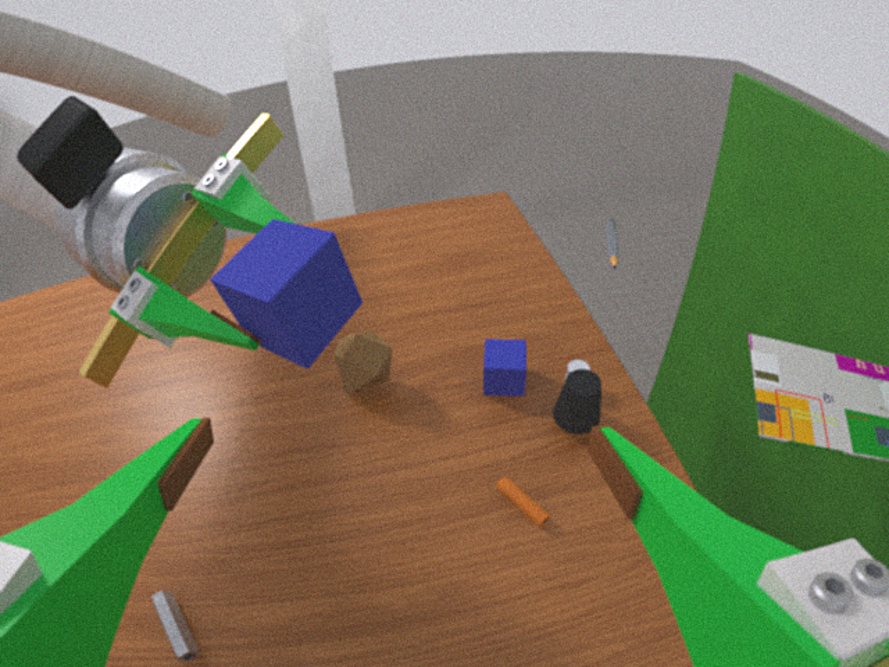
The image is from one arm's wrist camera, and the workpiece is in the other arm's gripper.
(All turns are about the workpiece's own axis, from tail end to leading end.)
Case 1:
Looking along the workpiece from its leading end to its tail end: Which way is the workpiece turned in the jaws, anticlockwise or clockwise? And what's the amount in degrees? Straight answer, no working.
clockwise, 15°
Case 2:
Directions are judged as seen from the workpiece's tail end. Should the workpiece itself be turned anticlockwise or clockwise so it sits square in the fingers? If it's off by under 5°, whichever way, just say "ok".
clockwise
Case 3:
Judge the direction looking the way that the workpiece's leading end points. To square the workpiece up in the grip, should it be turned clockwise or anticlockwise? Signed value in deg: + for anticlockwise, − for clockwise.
-15
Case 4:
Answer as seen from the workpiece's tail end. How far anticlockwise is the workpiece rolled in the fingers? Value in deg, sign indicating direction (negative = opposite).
+15
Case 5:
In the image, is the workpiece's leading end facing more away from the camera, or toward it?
toward
